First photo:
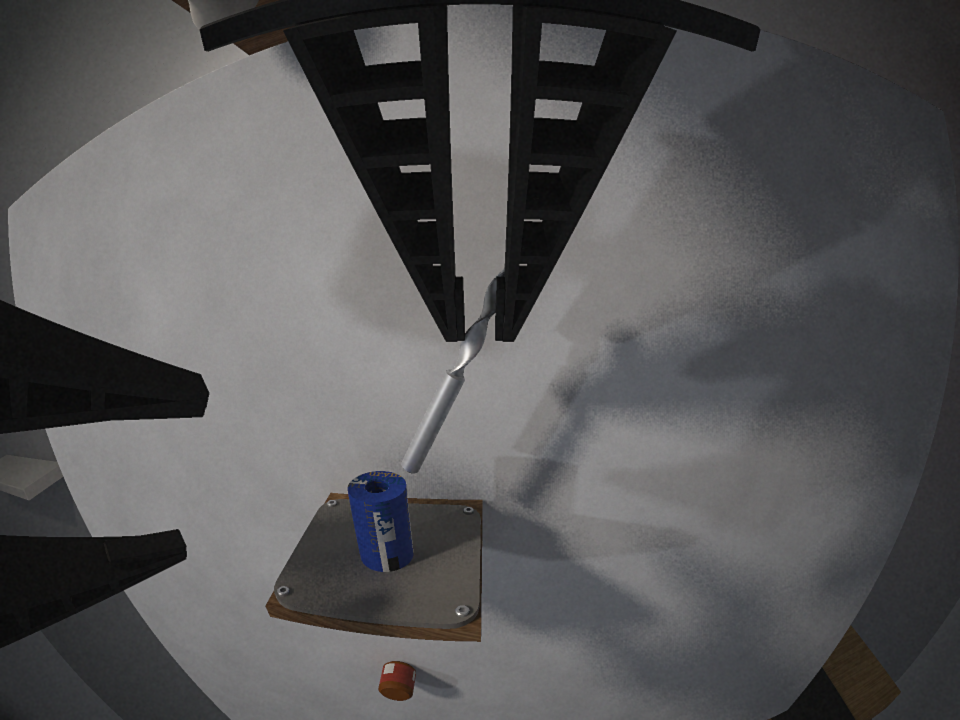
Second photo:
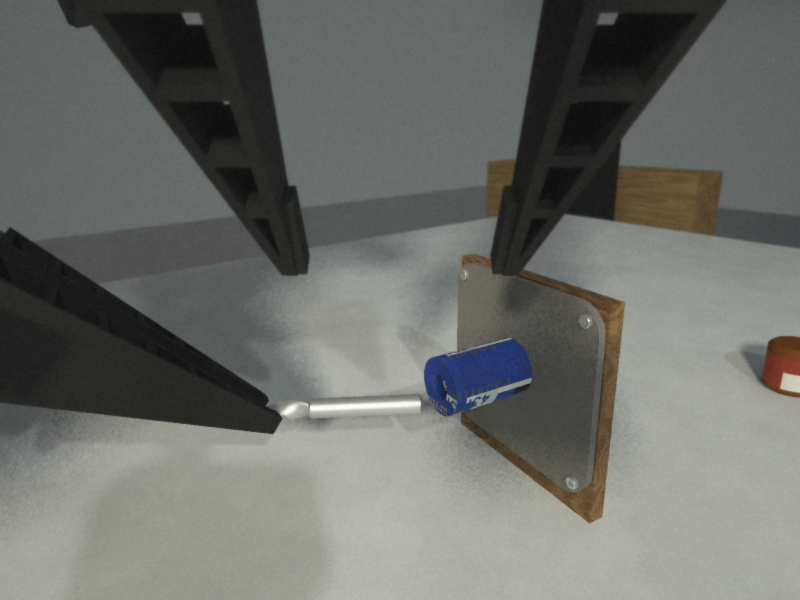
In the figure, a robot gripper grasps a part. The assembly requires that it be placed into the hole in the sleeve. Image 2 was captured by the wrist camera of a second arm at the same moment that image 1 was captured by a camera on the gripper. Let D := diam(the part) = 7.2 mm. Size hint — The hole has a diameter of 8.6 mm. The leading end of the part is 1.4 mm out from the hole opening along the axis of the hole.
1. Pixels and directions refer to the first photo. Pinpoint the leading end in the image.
(409,468)
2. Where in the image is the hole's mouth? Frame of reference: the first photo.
(376,485)
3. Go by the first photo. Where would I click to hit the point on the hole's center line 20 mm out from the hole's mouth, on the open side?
(370,435)
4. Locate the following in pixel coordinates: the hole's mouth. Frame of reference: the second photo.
(439,386)
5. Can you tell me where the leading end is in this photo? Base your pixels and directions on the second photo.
(421,403)
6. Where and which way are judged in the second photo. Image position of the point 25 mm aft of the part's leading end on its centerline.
(353,406)
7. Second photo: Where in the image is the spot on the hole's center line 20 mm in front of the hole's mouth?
(389,401)
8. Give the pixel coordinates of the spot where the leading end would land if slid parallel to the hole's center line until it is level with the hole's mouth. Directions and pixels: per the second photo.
(425,402)
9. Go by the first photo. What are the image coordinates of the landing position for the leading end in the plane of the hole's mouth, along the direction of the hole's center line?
(409,471)
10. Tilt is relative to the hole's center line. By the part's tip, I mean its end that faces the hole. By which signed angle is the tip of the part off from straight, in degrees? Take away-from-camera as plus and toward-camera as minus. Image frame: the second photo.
-23°
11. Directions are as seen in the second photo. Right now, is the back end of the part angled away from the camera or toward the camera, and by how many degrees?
Away from the camera, 23 degrees
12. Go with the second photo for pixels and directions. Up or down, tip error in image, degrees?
Down 14°
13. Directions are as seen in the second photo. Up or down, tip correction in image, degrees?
Up 14°
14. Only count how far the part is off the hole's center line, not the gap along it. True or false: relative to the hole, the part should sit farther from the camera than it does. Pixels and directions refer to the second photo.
False
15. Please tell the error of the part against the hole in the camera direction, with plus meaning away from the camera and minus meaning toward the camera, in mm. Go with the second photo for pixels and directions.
+14.4 mm
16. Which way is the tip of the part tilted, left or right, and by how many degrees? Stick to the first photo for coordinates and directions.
Left, 25 degrees
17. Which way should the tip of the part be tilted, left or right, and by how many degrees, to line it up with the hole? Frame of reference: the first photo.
Right, 25 degrees
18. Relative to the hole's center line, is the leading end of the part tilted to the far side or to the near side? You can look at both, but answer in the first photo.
Far side
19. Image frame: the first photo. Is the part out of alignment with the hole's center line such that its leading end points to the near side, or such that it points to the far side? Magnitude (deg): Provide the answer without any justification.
8° to the far side
